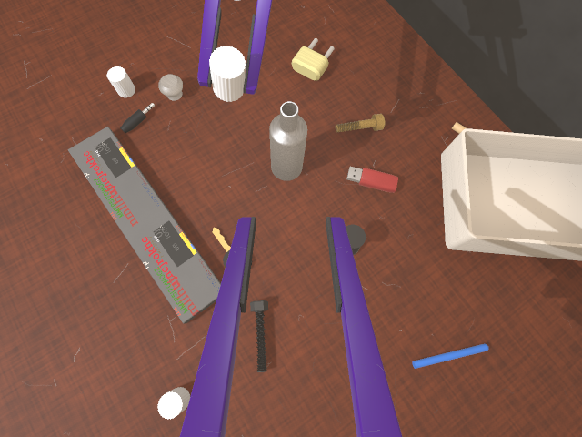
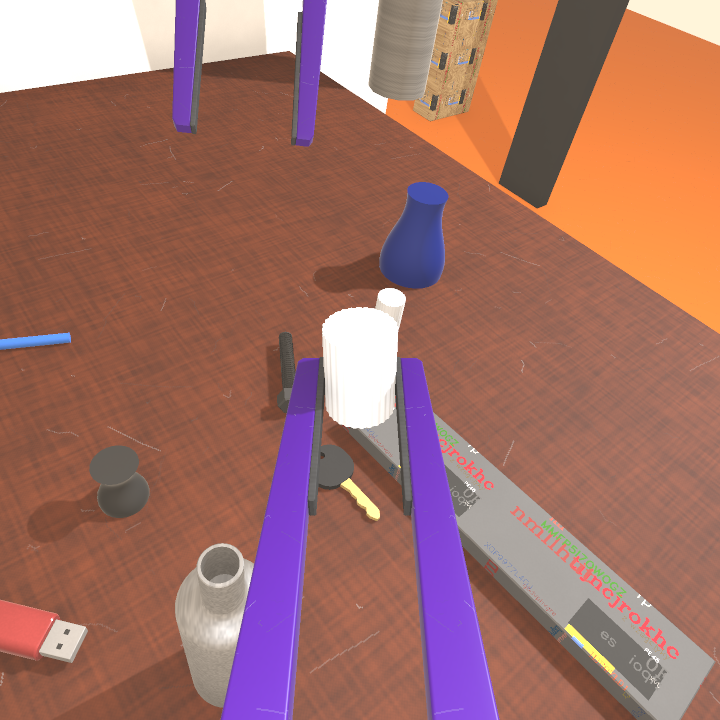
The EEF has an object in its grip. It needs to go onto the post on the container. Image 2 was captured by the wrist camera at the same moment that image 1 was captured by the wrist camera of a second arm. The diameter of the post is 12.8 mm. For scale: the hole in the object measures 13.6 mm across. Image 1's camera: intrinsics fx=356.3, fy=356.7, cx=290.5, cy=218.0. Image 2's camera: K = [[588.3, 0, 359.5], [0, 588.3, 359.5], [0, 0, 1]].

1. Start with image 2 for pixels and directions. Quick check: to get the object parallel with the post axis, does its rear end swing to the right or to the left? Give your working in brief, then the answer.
Leading end at [360, 404]
20 mm back along its center line: [360, 339]
If it were straight, that would be at [371, 348]
The difference has a component of 10.6 px to the left
At about 4.39 px/mm, that's 10.6 / 4.39 = 2.4 mm
Its rear end leans asin(2.4 / 20) = 7° that way, so its leading end points to the right
Final answer: Right
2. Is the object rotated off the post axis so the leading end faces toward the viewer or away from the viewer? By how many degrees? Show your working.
Leading end at [360, 404]
20 mm back along its center line: [360, 339]
If it were straight, that would be at [371, 348]
The difference has a component of 9.0 px away from the viewer
At about 3.14 px/mm, that's 9.0 / 3.14 = 2.9 mm
Its rear end leans asin(2.9 / 20) = 8° that way, so its leading end points toward the viewer
Final answer: Toward, 8 deg
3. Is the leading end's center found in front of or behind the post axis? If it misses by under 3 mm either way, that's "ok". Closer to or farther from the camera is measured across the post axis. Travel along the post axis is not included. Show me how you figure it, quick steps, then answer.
Image 2: leading end at [360, 404], post at [220, 564]
Image 1: leading end at [228, 87], post at [289, 109]
Let g be the gap along the axis, d the offset away from image 2's camera, and s the offset to the right in image 2
s ≈ 33.5 mm
In image 2 it looks 31.4 mm out along the axis: 0.42 g + 0.89 d - 0.21 s = 31.4
In image 1 it looks 9.7 mm out along the axis: 0.57 g - 0.82 d + 0.01 s = 9.7
Solving: g = 46.8 mm, d = 21.1 mm
Final answer: Behind
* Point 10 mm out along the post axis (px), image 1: [289, 100]
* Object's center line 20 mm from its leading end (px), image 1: [227, 66]
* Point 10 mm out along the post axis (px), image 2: [218, 548]
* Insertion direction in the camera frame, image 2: [-0.13, 0.68, 0.72]
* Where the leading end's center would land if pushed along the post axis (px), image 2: [340, 501]
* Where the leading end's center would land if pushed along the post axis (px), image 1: [238, 133]
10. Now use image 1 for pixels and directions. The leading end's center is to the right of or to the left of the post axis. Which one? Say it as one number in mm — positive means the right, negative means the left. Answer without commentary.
-35.9
